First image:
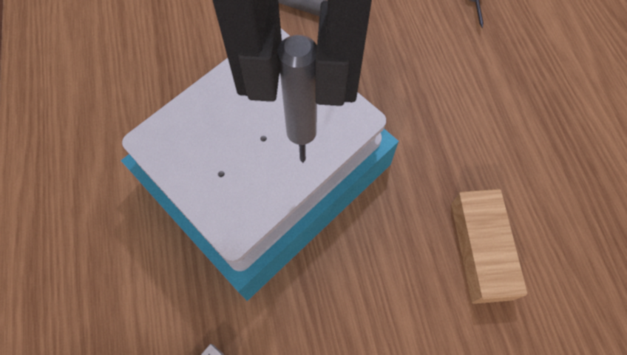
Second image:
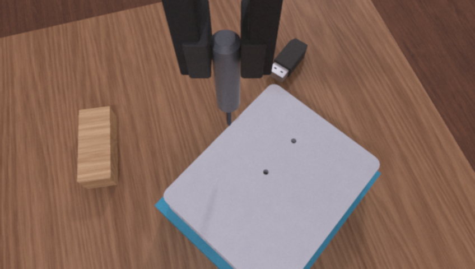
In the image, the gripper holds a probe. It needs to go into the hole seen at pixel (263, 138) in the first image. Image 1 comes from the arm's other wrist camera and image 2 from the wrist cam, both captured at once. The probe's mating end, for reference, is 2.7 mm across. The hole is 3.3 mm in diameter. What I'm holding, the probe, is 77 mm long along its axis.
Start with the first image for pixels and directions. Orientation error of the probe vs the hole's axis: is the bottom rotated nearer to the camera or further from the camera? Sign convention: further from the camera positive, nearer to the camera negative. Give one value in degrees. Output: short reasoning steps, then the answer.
Bottom at (303, 162)
50 mm back along its center line: (300, 98)
If it were straight, that would be at (298, 99)
The difference has a component of 0.6 px further from the camera
At about 2.61 px/mm, that's 0.6 / 2.61 = 0.2 mm
Its upper end leans asin(0.2 / 50) = 0° that way
Answer: 0
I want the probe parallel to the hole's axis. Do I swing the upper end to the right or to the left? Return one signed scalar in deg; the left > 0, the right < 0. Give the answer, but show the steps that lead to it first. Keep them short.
Bottom at (303, 162)
50 mm back along its center line: (300, 98)
If it were straight, that would be at (298, 99)
The difference has a component of 2.0 px to the right
At about 3.04 px/mm, that's 2.0 / 3.04 = 0.7 mm
Its upper end leans asin(0.7 / 50) = 1° that way, so its bottom points to the left
Answer: 1
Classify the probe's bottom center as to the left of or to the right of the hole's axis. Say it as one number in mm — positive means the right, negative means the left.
15.9
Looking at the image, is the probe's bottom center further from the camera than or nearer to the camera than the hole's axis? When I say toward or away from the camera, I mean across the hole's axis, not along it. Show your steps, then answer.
The first image: bottom at (303, 162), hole at (263, 138)
The second image: bottom at (229, 125), hole at (265, 172)
Let g be the gap along the axis, d the offset away from the first image's camera, and s the offset to the right in the first image
s ≈ 15.9 mm
In the first image it looks -13.7 mm out along the axis: 0.47 g + 0.88 d - 0.06 s = -13.7
In the second image it looks 19.1 mm out along the axis: 0.31 g - 0.81 d - 0.49 s = 19.1
Solving: g = 20.4 mm, d = -25.4 mm
Answer: Nearer
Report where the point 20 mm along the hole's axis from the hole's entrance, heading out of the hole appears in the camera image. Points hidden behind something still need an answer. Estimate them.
(258, 117)
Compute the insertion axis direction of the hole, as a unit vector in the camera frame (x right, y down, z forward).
[0.01, 0.39, 0.92]
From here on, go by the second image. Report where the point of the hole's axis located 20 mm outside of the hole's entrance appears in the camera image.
(269, 160)
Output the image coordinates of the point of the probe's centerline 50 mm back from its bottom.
(227, 77)
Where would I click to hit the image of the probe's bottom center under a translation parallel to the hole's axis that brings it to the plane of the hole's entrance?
(229, 139)
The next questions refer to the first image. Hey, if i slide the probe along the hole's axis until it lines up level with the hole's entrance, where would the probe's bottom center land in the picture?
(304, 180)
